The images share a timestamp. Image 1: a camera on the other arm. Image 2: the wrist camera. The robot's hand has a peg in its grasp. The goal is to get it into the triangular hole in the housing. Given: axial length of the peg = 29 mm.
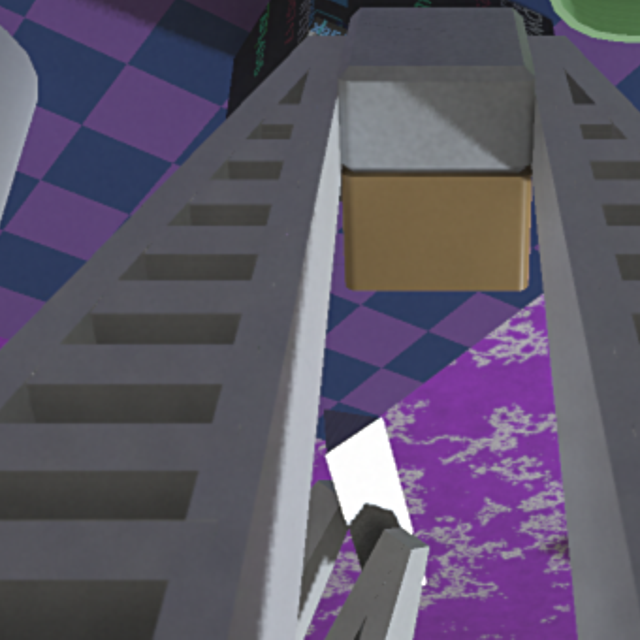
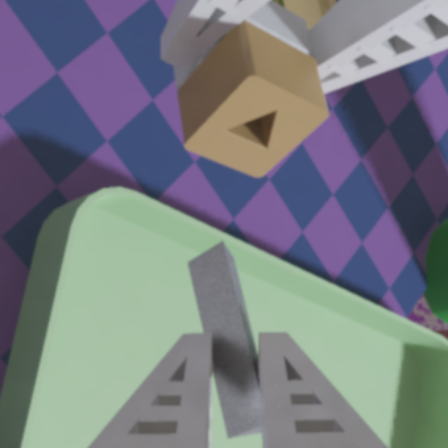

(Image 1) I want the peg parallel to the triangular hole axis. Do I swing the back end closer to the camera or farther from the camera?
closer

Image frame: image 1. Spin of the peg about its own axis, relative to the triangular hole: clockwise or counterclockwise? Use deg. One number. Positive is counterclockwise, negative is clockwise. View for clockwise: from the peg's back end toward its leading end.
22.6

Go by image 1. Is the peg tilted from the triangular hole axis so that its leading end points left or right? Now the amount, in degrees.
left, 10.5°

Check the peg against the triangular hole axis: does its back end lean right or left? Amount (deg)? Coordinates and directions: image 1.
right, 10.5°

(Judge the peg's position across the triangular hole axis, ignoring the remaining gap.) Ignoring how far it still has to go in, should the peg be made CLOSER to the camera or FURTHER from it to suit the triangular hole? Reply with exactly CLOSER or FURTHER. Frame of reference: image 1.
CLOSER

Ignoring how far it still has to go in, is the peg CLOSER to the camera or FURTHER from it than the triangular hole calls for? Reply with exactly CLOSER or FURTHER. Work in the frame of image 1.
FURTHER
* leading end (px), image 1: (343, 427)
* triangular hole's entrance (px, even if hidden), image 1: (436, 241)
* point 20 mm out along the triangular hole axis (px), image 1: (436, 391)
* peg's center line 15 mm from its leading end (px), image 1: (369, 514)
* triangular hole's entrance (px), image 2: (256, 130)
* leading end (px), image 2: (214, 253)
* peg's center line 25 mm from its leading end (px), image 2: (250, 402)
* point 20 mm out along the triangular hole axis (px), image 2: (273, 221)
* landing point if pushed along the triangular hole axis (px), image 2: (194, 120)
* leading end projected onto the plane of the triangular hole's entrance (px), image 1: (336, 226)
